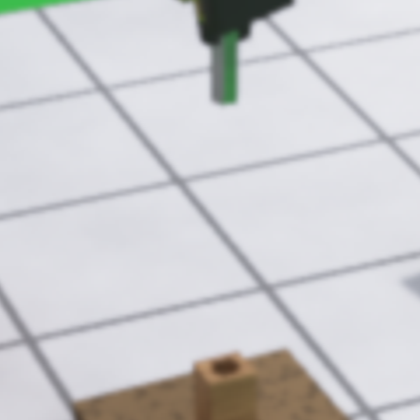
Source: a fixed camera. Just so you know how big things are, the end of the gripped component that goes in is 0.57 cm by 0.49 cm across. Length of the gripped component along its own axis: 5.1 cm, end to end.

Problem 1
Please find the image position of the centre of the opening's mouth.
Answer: (224, 366)
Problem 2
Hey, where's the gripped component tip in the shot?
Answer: (224, 100)
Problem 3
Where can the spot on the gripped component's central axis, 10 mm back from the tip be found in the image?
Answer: (225, 47)
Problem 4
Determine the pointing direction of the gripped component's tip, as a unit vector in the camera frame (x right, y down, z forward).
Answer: [-0.04, 0.81, 0.58]
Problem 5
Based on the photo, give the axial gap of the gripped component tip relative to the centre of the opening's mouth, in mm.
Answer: 55.8
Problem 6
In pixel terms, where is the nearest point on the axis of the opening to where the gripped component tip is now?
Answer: (216, 101)
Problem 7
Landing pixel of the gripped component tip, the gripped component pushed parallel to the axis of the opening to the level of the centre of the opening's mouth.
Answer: (232, 364)
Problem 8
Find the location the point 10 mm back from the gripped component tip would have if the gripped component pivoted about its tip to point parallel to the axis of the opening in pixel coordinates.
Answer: (223, 48)
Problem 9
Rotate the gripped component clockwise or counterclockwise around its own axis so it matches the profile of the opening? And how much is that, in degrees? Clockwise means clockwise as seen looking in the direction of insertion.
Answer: Unclear from this view: somewhere between 19 degrees clockwise and 33 degrees counterclockwise. A closer look or another angle would help.
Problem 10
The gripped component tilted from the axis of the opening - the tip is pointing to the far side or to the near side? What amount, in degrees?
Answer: Can't tell exactly from this view: probably between 19 degrees to the near side and 9 degrees to the far side. I'd look again from closer, or from another side.
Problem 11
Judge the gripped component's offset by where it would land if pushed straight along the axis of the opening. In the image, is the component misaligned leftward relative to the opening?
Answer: No
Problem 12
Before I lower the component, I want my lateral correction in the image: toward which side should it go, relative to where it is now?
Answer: The left.
